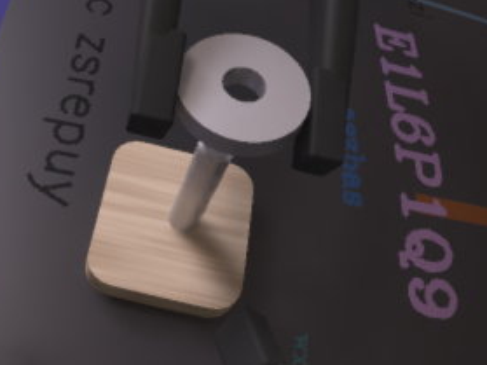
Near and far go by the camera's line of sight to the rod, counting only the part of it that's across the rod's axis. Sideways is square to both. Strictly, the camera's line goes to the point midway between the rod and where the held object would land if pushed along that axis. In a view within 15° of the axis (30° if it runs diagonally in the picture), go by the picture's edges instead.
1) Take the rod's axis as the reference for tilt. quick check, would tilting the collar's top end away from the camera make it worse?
no

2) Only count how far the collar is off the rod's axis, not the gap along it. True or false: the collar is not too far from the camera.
True

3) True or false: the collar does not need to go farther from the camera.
False

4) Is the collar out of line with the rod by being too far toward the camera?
Yes

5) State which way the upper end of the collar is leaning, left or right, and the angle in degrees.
Left, 5 degrees
